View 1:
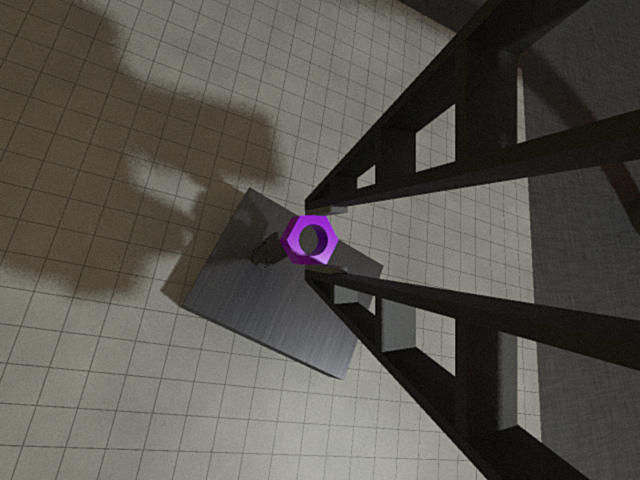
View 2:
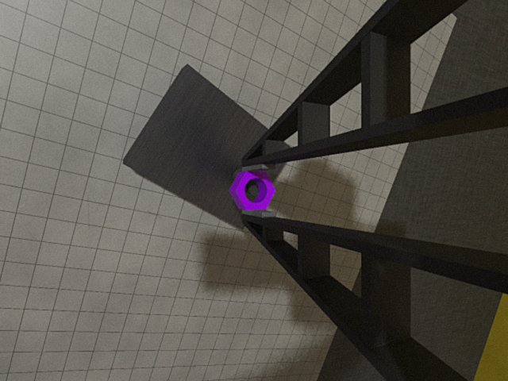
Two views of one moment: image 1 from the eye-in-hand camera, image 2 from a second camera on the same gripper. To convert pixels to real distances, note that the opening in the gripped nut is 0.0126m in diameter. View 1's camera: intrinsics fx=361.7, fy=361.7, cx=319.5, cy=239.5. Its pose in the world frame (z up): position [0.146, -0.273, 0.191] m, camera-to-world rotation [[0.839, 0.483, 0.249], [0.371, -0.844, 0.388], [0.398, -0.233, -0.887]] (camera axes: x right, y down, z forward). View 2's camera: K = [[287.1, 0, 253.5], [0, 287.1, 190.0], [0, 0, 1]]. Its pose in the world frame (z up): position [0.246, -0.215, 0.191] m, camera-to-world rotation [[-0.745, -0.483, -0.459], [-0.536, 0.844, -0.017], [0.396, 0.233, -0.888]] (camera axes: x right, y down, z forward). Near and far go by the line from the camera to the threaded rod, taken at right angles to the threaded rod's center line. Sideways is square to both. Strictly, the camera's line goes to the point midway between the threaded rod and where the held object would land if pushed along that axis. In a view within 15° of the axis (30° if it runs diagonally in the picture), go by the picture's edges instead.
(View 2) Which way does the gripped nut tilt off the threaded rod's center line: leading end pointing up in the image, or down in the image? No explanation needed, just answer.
down
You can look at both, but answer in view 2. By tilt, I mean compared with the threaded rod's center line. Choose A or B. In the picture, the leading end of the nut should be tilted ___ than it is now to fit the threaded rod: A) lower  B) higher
B
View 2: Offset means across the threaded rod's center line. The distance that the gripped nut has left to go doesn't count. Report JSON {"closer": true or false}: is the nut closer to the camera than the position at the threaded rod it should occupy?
{"closer": true}
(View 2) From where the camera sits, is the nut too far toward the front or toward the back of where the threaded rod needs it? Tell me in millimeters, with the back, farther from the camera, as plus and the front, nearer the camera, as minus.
-7.4 mm
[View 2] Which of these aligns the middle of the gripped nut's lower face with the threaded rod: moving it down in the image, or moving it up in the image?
up
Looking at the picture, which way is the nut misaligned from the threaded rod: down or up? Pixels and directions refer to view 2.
Down
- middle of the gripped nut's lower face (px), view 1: [304, 240]
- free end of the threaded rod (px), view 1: [280, 244]
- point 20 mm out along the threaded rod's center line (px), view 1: [296, 232]
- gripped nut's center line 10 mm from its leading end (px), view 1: [313, 240]
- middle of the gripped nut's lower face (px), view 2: [248, 190]
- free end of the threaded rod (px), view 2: [258, 187]
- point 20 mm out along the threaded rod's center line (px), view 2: [274, 195]
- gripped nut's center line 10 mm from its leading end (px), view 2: [255, 190]
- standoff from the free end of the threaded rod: 6.1 mm
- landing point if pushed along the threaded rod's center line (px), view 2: [243, 187]
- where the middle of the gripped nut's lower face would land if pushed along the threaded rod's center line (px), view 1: [299, 243]
